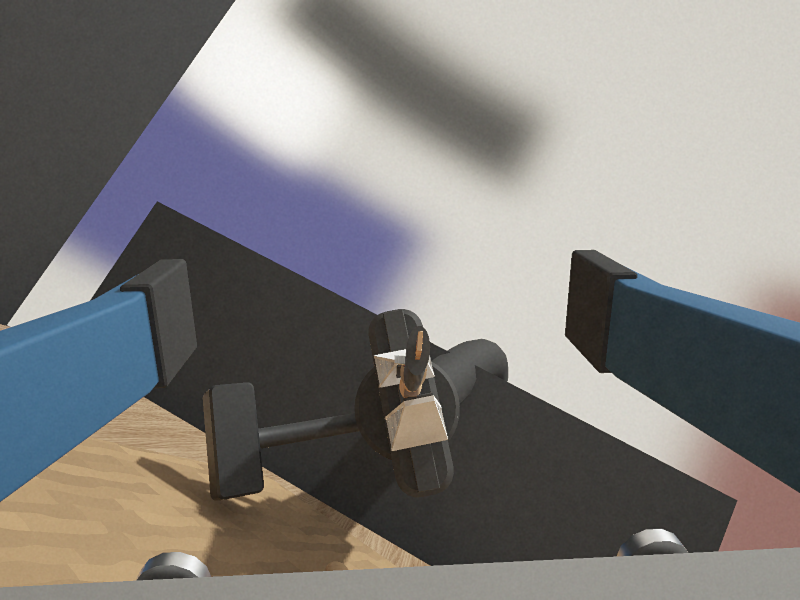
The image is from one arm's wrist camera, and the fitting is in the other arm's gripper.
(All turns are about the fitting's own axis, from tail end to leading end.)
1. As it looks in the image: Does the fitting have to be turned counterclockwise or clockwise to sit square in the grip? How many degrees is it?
16° counterclockwise

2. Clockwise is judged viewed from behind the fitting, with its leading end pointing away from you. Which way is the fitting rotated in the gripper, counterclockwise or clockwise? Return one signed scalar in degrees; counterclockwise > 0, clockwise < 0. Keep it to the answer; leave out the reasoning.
16
